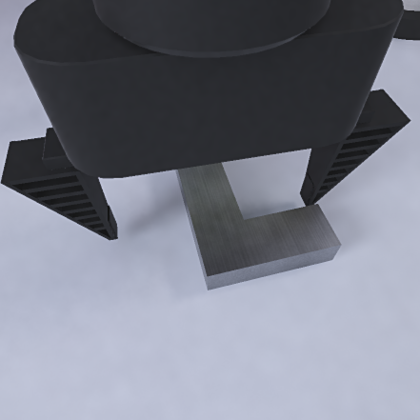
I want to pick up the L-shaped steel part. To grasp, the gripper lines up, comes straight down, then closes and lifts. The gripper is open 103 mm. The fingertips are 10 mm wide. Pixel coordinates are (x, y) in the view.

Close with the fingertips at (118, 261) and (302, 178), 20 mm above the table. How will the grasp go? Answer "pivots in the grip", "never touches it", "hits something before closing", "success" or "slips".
never touches it
